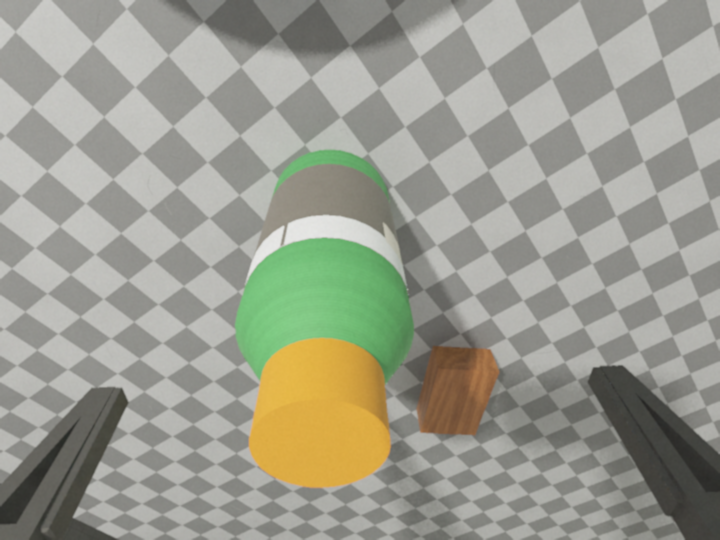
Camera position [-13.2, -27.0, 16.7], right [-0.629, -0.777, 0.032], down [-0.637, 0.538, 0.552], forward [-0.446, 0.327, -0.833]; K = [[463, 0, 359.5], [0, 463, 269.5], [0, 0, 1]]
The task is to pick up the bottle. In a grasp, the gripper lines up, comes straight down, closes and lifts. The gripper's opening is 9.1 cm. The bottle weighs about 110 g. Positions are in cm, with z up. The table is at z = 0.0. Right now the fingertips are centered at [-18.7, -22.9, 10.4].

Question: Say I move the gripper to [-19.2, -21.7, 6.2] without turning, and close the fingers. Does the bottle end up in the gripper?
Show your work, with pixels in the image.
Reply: Open fingertips: [175, 309] and [495, 296]
Their height above the table: 6.2 cm
Way in: clear.
The fingers overlap it by 4.7 cm from their tips.
Width at the pads: 4.5 cm
Once gripped, the pads press on it head-on.
Weight: about 110 g
Center of mass: [328, 272], 0.1 cm horizontally from the middle of where it's gripped
The pads can hold that.
Answer: Yes

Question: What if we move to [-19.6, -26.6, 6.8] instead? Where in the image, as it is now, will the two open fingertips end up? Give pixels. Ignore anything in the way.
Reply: [310, 232] and [683, 217]

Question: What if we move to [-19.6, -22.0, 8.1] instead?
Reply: [171, 355] and [532, 340]
